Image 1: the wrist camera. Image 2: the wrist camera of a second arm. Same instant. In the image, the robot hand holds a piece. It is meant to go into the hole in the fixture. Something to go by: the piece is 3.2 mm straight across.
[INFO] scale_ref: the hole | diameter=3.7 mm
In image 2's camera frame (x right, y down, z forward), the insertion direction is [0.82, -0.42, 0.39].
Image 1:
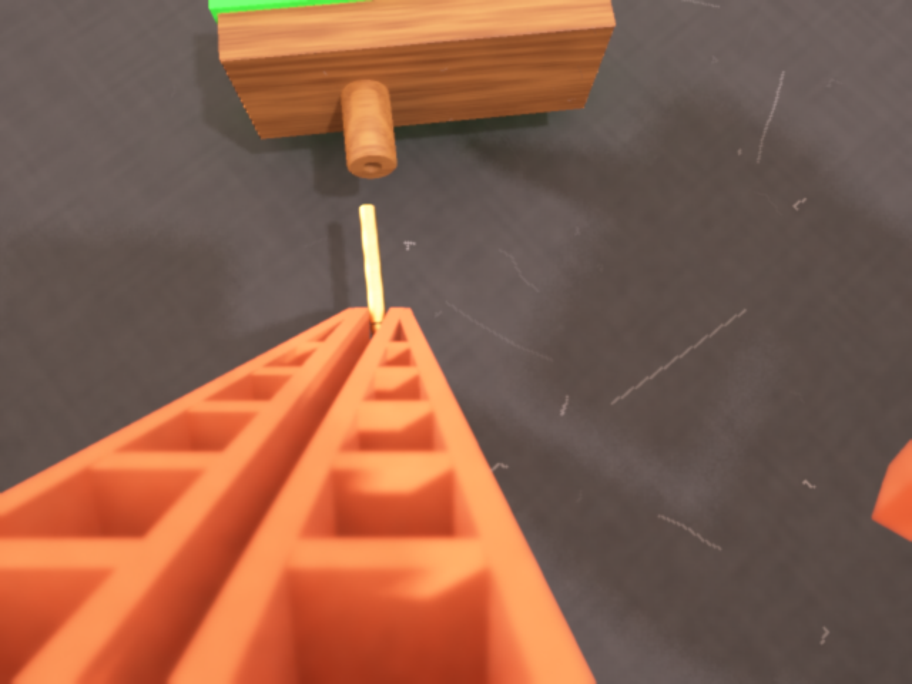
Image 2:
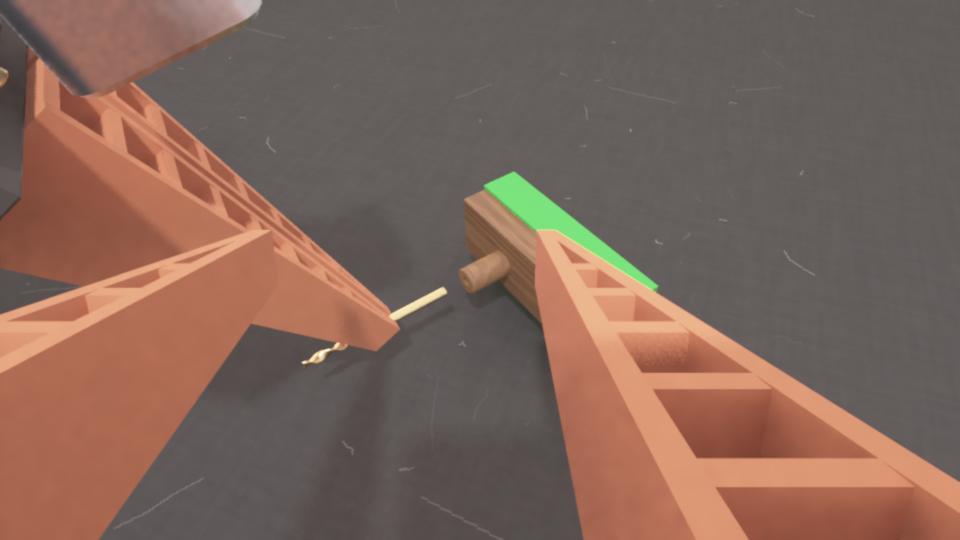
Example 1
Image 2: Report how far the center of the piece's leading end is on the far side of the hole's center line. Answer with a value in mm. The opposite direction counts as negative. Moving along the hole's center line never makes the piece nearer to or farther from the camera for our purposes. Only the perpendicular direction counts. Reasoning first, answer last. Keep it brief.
Image 2: leading end at (445, 291), hole at (466, 281)
Image 1: leading end at (367, 207), hole at (372, 167)
Let g be the gap along the axis, d the offset away from image 2's camera, and s the offset downward in image 2
s ≈ -0.5 mm
In image 2 it looks 7.8 mm out along the axis: 0.93 g + 0.36 d = 7.8
In image 1 it looks -1.8 mm across the axis (right is positive): -0.58 d + 0.82 s = -1.8
Solving: g = 7.5 mm, d = 2.4 mm
Answer: 2.4
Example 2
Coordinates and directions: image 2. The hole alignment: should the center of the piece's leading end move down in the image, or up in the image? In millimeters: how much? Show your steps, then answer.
Leading end at (445, 291), hole at (466, 281)
Gap along the axis ≈ 7.4 mm
Pushed straight in, it lands at (463, 281)
Its miss has a component of 1.5 px up in the image
Scale that way ≈ 2.9 px/mm
Offset = 1.5 / 2.9 = 0.5 mm
Answer: 0.5 mm down
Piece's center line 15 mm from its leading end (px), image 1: (374, 281)
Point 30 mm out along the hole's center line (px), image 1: (387, 317)
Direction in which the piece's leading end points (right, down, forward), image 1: [-0.12, -0.97, 0.22]
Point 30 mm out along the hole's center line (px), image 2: (389, 322)
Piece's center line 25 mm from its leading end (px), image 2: (380, 324)
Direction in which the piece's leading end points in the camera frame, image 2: [0.82, -0.42, 0.39]
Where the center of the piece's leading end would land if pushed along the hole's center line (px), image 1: (363, 172)
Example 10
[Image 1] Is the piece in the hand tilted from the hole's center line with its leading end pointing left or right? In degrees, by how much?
0°
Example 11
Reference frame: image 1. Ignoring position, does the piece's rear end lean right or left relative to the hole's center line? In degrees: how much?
0°
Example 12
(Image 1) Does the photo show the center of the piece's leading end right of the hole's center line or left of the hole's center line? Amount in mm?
1.7 mm left
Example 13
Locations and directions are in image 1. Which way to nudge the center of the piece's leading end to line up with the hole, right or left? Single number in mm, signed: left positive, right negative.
-1.7
